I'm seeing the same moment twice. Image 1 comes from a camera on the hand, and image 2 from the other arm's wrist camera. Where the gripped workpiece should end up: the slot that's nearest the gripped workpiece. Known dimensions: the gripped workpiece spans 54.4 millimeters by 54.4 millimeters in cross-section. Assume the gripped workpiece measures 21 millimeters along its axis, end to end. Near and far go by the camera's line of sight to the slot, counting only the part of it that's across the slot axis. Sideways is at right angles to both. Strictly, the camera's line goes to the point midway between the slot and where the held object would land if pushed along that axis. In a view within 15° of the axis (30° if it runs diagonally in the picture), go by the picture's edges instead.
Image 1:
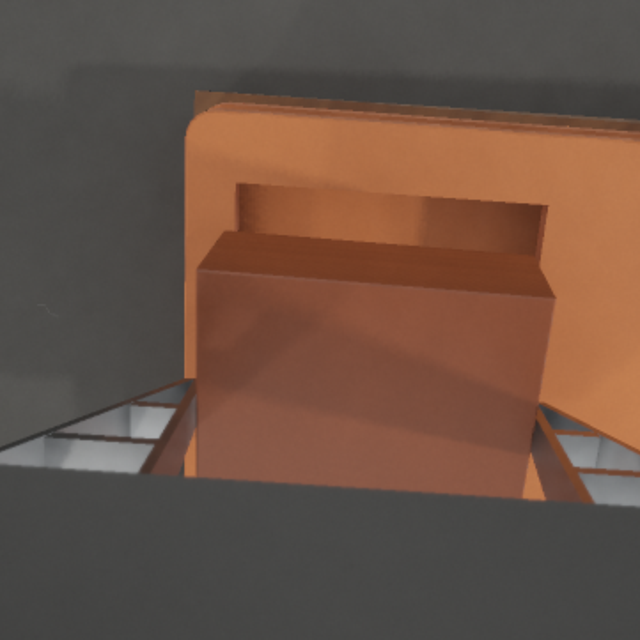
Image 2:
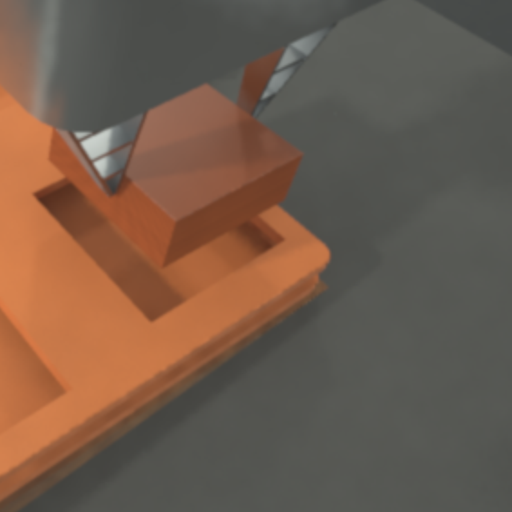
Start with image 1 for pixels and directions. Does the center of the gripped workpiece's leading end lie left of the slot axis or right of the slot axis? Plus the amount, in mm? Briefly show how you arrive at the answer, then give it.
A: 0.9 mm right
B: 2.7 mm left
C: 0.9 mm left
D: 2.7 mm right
Leading end at (367, 379), slot at (380, 338)
Gap along the axis ≈ 13.8 mm
Pushed straight in, it lands at (367, 350)
Its miss has a component of 13.1 px left
Scale that way ≈ 4.91 px/mm
Offset = 13.1 / 4.91 = 2.7 mm
So: B
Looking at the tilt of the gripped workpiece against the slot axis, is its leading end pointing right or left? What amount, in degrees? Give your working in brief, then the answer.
Leading end at (367, 379)
20 mm back along its center line: (362, 437)
If it were straight, that would be at (367, 433)
The difference has a component of 4.7 px left
At about 6.14 px/mm, that's 4.7 / 6.14 = 0.8 mm
Its tail end leans asin(0.8 / 20) = 2° that way, so its leading end points right
So: Right, 2°
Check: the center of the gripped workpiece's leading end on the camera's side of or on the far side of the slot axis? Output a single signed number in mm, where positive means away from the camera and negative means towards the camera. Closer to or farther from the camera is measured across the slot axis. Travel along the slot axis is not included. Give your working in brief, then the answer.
Image 1: leading end at (367, 379), slot at (380, 338)
Image 2: leading end at (163, 180), slot at (156, 216)
Let g be the gap along the axis, d the offset away from image 1's camera, and s the offset to the right in image 1
s ≈ -2.7 mm
In image 1 it looks 7.6 mm out along the axis: 0.39 g + 0.92 d + 0.02 s = 7.6
In image 2 it looks 12.0 mm out along the axis: 0.68 g + 0.36 d - 0.64 s = 12.0
Solving: g = 13.8 mm, d = 2.5 mm
So: 2.5
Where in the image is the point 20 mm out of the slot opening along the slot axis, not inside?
(381, 381)
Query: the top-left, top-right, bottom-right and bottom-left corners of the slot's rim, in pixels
(235, 182), (548, 205), (508, 476), (229, 458)
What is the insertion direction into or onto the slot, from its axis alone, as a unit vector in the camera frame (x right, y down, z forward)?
[0.01, -0.30, 0.95]
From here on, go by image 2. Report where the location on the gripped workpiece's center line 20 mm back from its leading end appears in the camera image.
(176, 134)
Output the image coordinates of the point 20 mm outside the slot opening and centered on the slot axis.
(168, 175)
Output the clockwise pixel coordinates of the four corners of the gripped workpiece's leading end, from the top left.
(48, 160), (165, 108), (284, 201), (161, 269)
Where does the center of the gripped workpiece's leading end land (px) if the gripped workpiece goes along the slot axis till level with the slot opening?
(155, 207)
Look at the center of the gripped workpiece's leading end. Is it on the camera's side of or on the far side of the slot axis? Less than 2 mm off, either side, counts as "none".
Far side
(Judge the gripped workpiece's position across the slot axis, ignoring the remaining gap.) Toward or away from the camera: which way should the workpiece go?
Toward the camera
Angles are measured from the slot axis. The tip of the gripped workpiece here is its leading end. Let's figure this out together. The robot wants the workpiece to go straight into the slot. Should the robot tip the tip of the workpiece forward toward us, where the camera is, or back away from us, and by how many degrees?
Back away from us, 3 degrees.
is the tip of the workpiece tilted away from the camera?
no
